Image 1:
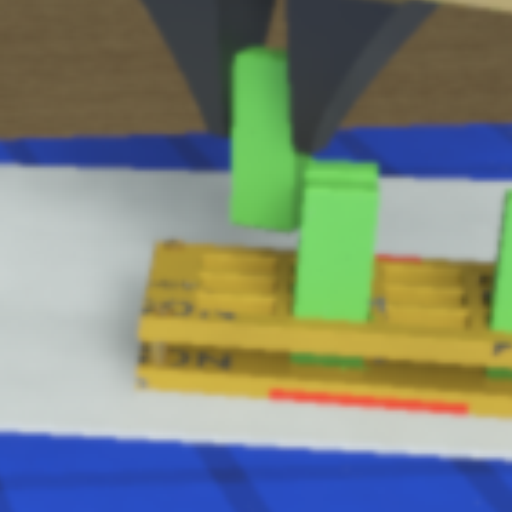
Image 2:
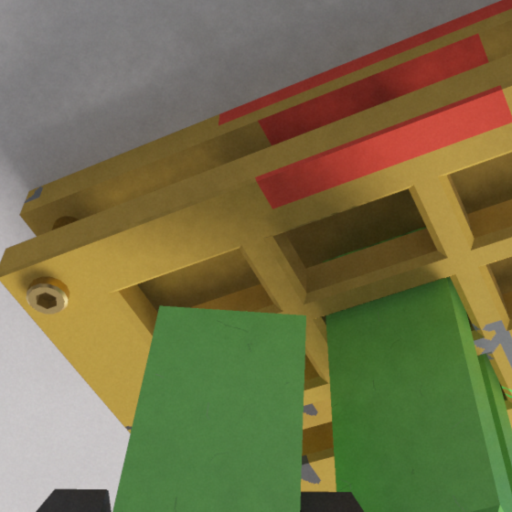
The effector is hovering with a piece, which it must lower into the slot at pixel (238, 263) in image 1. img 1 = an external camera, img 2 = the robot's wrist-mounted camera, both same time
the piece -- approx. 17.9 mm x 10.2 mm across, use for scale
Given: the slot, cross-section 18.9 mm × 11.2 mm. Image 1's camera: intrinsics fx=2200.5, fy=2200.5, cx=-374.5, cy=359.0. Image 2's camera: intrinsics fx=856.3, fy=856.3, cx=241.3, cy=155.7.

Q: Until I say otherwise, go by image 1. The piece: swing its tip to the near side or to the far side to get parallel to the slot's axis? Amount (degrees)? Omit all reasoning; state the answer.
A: 1 degree to the far side
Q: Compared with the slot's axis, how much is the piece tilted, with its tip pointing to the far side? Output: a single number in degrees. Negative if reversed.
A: -1
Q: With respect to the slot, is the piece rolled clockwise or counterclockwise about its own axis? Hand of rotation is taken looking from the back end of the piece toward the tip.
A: clockwise
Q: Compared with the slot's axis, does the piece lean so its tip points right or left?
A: right
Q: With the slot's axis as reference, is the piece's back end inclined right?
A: no
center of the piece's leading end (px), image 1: (269, 224)
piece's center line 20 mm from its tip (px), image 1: (272, 153)
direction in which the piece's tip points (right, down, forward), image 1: [0.07, 0.93, 0.35]
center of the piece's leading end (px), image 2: (233, 335)
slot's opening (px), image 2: (195, 302)
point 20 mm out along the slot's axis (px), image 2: (181, 419)
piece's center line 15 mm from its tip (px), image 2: (220, 436)
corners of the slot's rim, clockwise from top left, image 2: (116, 295), (238, 252), (274, 308), (156, 347)
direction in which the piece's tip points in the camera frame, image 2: [0.09, -0.57, 0.82]
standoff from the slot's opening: 10.9 mm
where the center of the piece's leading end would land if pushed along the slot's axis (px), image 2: (236, 276)
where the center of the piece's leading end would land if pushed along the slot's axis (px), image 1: (266, 262)
